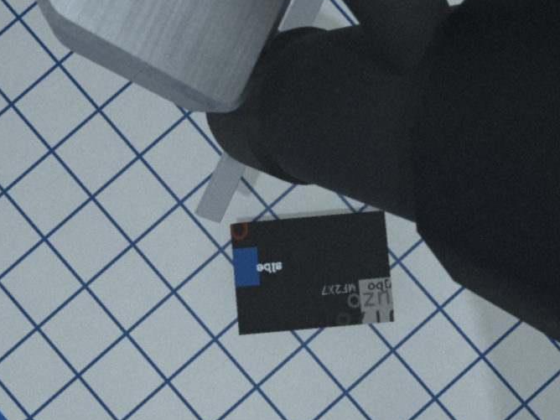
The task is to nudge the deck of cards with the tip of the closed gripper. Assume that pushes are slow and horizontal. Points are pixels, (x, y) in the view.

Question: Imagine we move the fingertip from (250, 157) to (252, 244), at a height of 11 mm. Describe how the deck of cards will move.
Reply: It slides, and turns counterclockwise by about 20° (seen from above).
